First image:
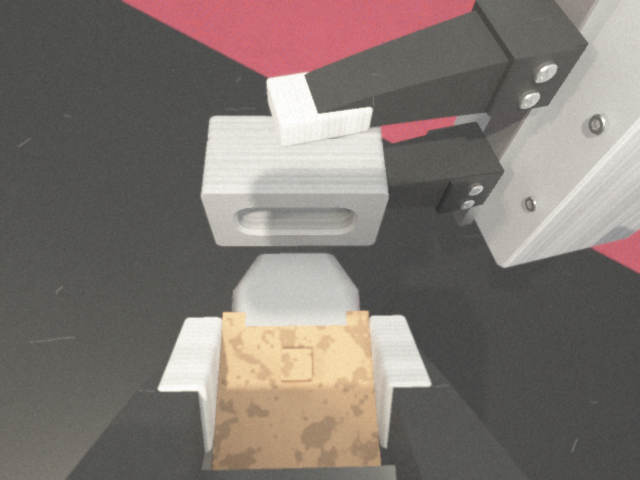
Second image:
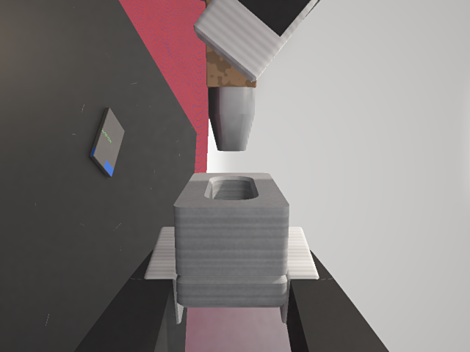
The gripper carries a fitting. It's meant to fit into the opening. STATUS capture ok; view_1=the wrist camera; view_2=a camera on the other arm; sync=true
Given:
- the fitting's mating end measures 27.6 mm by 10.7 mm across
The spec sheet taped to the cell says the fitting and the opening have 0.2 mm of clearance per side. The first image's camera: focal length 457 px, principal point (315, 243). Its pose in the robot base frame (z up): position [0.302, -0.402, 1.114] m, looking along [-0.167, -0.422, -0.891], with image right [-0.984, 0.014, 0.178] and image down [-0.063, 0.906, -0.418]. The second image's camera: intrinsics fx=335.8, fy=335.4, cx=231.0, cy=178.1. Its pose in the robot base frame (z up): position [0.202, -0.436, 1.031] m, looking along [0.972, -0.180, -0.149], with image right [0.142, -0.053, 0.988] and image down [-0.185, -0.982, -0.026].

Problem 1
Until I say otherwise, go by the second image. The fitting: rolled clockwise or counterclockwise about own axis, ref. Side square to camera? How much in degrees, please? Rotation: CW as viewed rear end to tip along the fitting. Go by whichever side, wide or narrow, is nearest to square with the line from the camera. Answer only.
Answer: 0°
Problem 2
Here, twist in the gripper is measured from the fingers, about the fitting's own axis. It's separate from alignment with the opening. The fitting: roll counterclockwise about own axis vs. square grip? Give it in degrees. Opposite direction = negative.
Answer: 0
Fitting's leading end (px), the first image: (295, 260)
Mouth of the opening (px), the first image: (295, 222)
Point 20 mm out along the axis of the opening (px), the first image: (296, 299)
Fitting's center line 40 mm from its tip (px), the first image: (296, 449)
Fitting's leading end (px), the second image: (231, 147)
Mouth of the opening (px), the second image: (231, 186)
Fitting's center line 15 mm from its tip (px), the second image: (231, 88)
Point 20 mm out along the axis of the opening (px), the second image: (231, 109)
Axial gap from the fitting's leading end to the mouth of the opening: 10.3 mm
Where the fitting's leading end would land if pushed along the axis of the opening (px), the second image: (231, 186)
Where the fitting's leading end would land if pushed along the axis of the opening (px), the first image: (295, 222)
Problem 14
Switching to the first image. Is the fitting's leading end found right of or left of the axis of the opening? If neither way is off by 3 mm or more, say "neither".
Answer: neither
